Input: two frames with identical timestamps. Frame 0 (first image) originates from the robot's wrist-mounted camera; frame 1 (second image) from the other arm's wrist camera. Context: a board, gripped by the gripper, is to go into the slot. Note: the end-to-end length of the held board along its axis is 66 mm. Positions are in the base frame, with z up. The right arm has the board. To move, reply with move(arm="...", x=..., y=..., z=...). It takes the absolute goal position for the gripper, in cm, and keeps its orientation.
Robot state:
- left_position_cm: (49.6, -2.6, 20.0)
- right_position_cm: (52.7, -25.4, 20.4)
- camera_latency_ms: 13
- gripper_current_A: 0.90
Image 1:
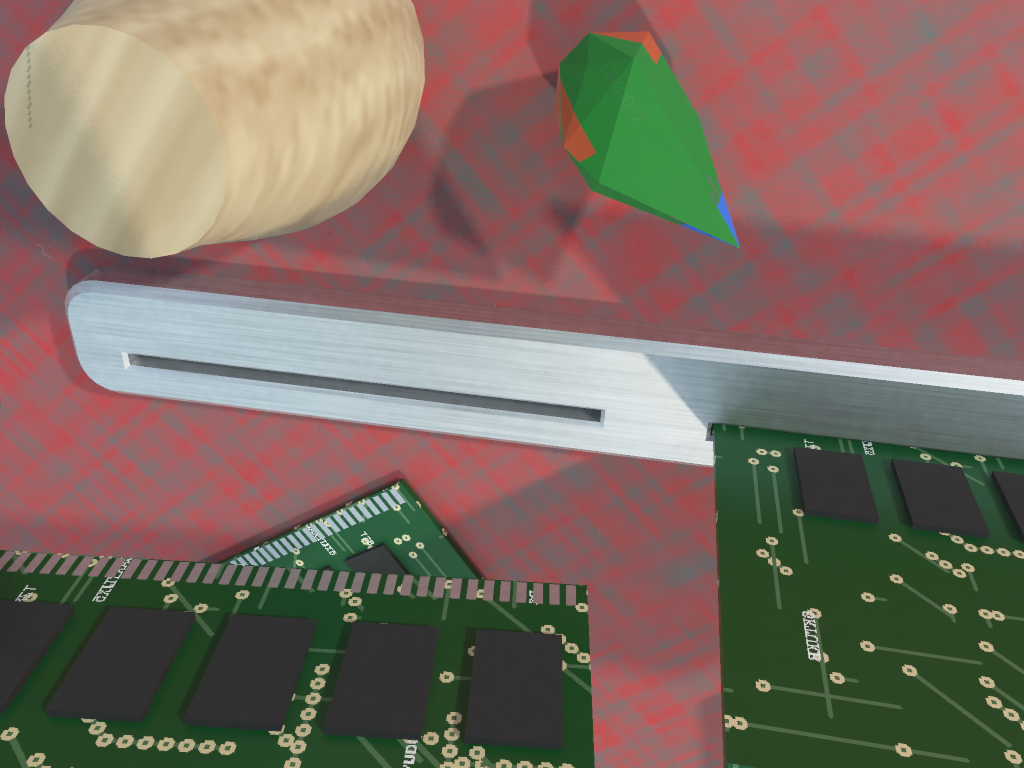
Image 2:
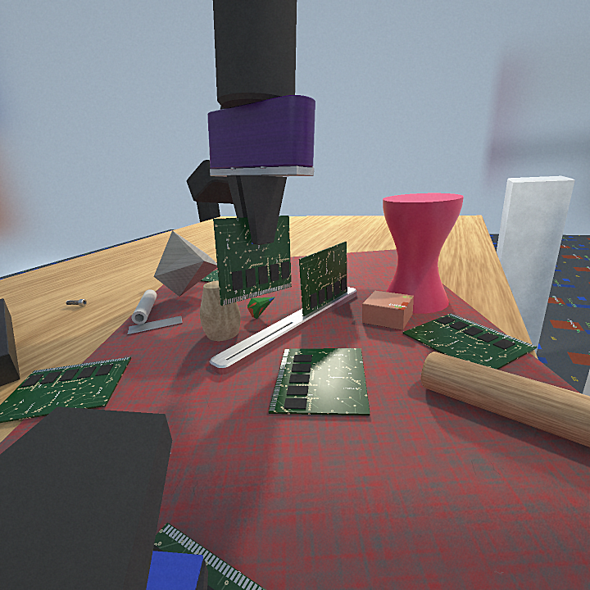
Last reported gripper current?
0.90 A
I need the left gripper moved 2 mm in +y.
move(arm="left", x=49.6, y=-2.4, z=20.0)
